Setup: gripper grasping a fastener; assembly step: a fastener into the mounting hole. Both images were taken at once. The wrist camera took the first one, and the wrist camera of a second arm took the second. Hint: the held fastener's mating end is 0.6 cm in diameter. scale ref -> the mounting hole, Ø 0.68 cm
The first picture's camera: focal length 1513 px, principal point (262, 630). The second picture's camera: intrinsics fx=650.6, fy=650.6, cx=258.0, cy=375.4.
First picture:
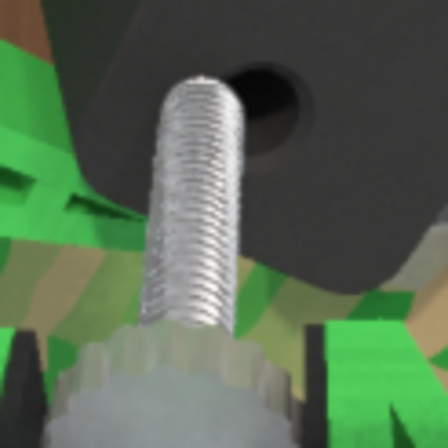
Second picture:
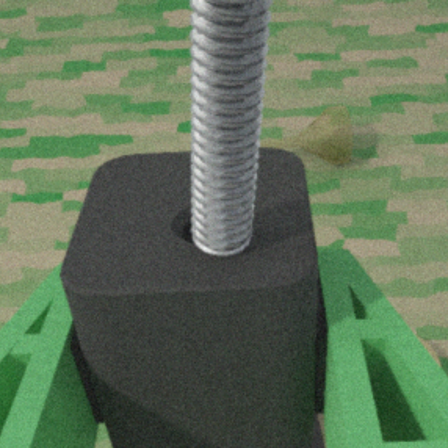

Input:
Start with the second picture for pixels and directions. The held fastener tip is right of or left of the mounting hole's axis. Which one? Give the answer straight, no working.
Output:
Right
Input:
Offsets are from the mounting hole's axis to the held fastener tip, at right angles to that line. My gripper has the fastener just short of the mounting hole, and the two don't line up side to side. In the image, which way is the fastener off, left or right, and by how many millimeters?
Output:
Right, 0.8 mm
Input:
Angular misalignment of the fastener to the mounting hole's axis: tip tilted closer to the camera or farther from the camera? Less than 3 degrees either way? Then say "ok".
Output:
Farther
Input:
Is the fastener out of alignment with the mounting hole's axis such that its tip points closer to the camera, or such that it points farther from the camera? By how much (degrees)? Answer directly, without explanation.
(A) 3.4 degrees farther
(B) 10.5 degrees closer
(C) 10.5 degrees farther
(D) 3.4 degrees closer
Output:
C
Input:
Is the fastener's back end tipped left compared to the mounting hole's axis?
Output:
No
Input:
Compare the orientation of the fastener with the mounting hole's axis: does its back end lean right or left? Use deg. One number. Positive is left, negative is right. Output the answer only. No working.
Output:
-5.8
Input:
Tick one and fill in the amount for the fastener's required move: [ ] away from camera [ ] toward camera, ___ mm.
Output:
Away from camera, 4.2 mm
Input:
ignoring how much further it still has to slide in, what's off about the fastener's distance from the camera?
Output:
it's too close
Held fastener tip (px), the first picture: (202, 114)
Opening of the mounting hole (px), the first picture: (257, 119)
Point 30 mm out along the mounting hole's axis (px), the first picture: (354, 358)
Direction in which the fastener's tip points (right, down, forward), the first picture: [0.01, -0.73, 0.69]
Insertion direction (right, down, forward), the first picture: [-0.19, -0.70, 0.68]
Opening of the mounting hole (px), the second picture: (212, 222)
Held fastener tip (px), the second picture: (221, 237)
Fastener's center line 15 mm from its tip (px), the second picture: (227, 96)
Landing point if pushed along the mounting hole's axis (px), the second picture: (222, 243)
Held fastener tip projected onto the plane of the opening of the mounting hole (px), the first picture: (201, 110)
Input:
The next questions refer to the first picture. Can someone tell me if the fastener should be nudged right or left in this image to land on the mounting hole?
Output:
It should be nudged right.
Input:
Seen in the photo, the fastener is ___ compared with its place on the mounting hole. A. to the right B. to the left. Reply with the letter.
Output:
B
